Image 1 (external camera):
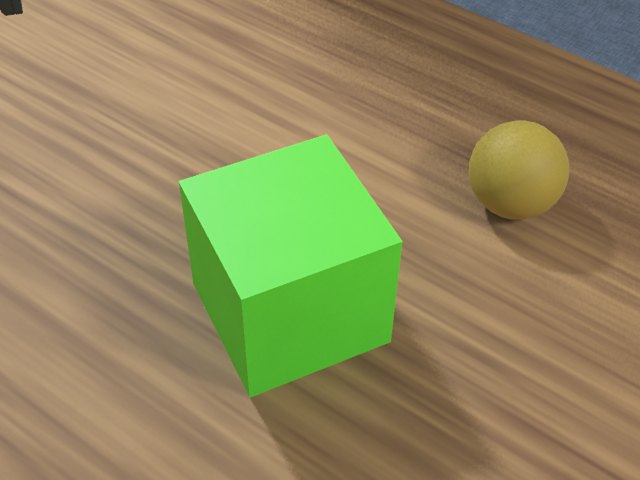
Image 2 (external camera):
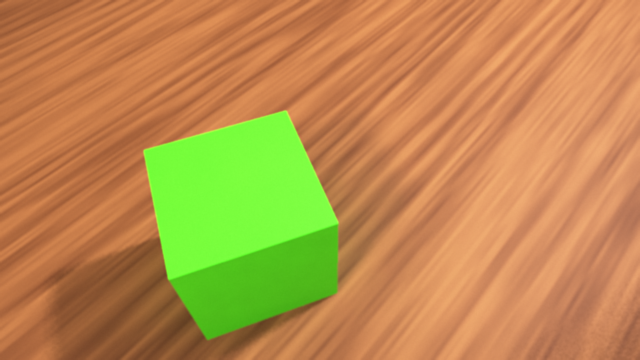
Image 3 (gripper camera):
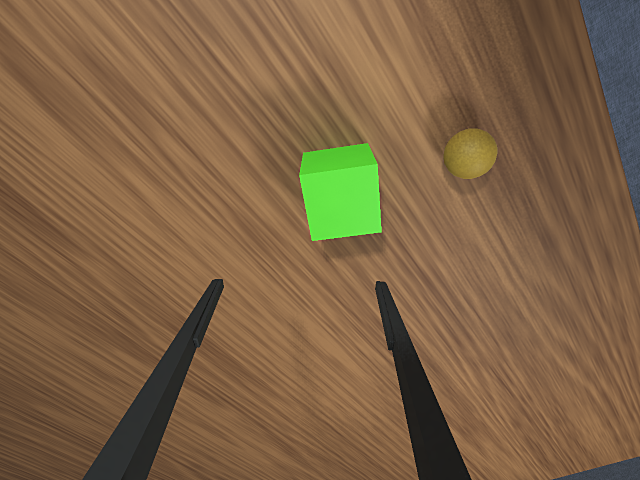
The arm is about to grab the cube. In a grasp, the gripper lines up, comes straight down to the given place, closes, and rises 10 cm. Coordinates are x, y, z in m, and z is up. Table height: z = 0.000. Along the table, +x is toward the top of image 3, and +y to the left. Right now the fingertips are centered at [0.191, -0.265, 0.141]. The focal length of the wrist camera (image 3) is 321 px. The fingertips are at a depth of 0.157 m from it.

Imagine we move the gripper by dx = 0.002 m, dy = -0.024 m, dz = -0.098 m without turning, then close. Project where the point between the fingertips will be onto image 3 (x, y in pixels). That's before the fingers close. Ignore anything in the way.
[339, 197]

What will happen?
It's held firmly, and lifts cleanly.

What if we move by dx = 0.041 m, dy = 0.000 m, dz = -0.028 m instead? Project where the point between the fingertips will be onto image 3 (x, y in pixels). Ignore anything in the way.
[300, 182]

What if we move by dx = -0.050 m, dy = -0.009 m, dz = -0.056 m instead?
[318, 288]
